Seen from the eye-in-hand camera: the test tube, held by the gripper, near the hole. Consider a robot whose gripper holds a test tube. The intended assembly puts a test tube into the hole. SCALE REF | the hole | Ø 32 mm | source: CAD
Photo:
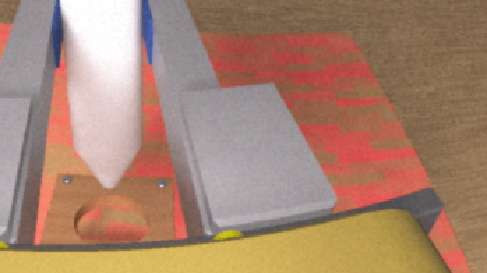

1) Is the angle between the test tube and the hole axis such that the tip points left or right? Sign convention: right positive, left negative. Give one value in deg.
0
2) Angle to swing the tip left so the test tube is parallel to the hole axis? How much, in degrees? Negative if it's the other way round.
0
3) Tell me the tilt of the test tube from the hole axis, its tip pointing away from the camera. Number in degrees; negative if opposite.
-1
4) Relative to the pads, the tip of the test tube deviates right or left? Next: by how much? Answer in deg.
0 degrees
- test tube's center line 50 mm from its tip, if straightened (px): (106, 90)
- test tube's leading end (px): (109, 182)
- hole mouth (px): (111, 221)
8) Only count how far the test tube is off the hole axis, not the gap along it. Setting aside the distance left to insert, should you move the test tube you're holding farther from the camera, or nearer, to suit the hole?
Nearer
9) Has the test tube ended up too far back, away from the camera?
Yes
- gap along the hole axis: 14.0 mm
